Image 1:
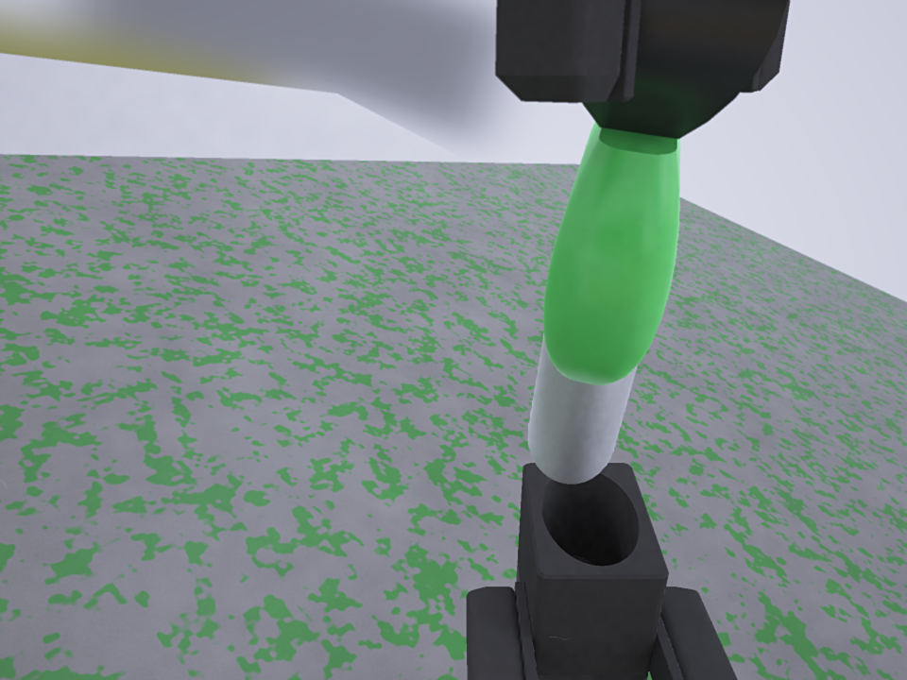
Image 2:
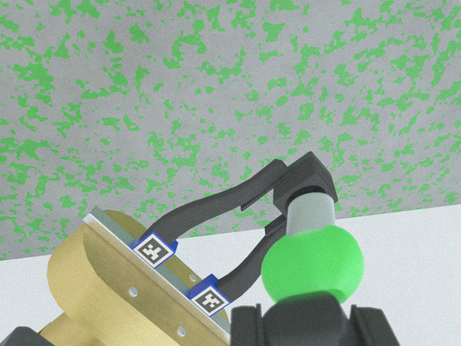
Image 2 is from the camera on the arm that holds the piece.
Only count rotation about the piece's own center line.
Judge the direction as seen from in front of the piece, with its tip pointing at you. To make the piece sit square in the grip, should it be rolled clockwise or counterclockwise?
counterclockwise
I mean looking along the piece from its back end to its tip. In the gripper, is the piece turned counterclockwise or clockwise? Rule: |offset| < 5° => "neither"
counterclockwise
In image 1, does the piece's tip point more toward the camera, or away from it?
away
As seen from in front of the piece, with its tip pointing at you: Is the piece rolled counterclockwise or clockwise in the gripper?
clockwise
